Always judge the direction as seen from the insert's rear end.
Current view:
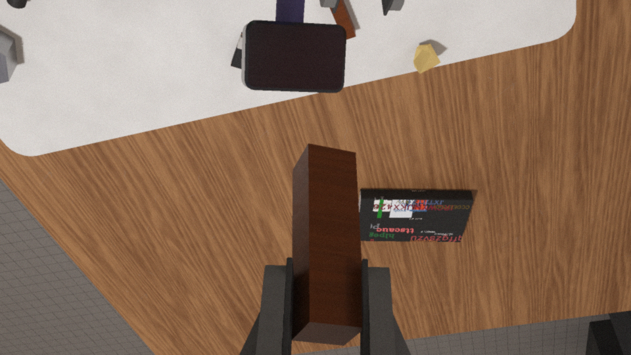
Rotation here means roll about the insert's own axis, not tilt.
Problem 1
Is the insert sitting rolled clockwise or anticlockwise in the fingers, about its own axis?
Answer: clockwise
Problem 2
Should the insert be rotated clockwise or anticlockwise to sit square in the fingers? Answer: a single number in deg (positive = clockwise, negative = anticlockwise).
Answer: -20
